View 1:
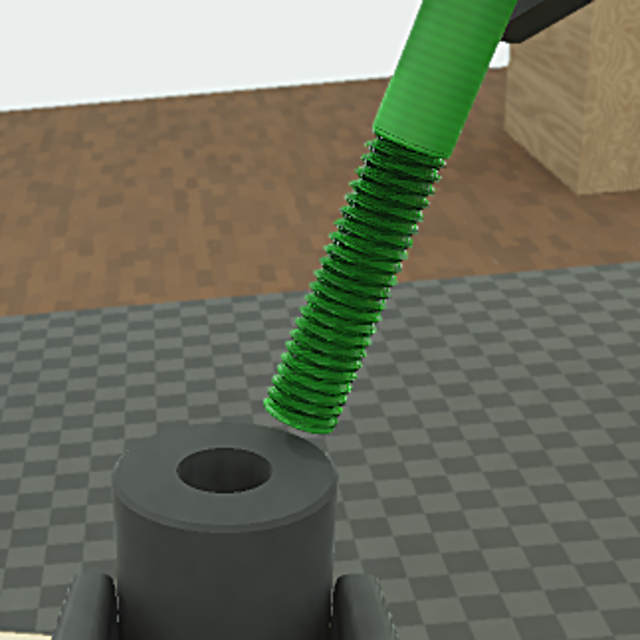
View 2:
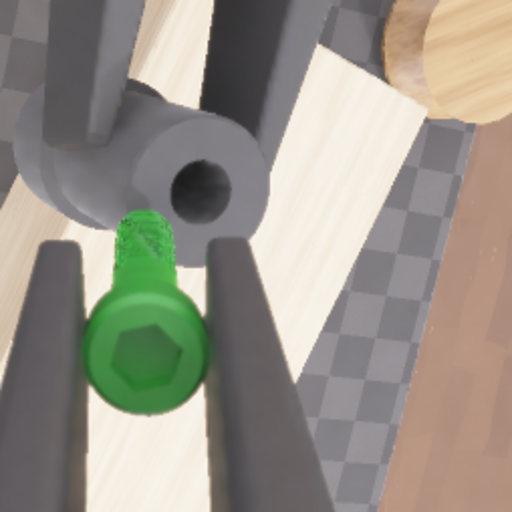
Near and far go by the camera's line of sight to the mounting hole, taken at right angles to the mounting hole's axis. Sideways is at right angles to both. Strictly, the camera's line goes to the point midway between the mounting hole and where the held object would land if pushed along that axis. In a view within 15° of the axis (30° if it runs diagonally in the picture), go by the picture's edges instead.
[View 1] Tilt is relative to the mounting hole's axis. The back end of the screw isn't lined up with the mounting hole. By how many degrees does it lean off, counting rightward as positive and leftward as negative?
+20°

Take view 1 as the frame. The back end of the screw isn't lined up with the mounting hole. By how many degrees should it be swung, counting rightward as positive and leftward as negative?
-20°

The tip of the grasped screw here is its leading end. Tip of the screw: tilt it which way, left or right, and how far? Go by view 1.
20° to the right

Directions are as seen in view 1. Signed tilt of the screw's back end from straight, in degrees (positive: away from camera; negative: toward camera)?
+6°

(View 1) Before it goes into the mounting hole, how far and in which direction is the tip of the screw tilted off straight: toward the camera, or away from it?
6° toward the camera

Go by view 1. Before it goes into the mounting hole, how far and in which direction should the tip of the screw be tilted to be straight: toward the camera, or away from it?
6° away from the camera

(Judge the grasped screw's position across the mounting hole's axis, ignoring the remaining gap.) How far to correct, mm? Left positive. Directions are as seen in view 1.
5.4 mm

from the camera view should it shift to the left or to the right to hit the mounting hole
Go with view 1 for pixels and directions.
to the left

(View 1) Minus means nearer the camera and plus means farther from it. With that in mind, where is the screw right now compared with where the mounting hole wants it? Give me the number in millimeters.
+5.9 mm
